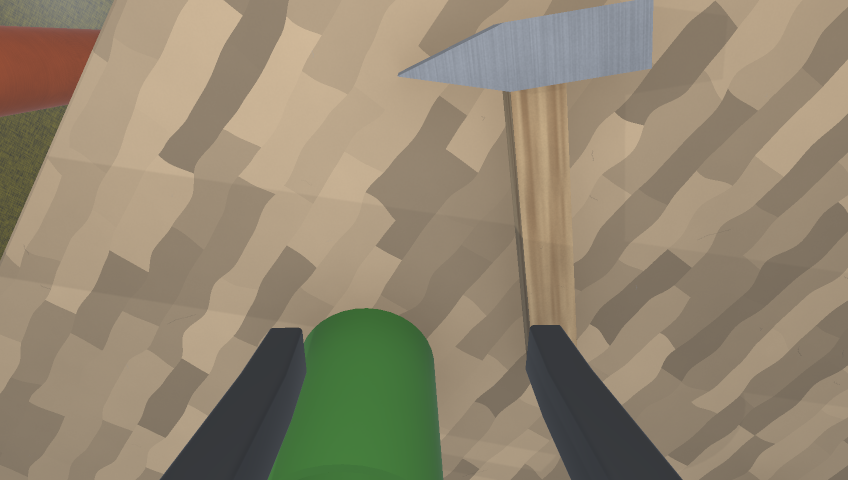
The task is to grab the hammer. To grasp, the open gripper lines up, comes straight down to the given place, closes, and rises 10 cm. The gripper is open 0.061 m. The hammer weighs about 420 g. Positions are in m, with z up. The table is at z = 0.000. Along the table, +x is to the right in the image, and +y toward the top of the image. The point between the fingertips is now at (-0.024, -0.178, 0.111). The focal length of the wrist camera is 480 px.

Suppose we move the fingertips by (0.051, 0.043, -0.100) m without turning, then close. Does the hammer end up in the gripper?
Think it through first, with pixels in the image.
Open fingertips: (459, 130) and (598, 130)
Their height above the table: 0.011 m
Way in: clear.
The fingers overlap it by 0.008 m from their tips.
Width at the pads: 0.023 m
Once gripped, the pads press on it about 5° from head-on.
Weight: about 420 g
Center of mass: (540, 70), 0.024 m horizontally from the middle of where it's gripped
The pads can hold that.
Answer: Yes
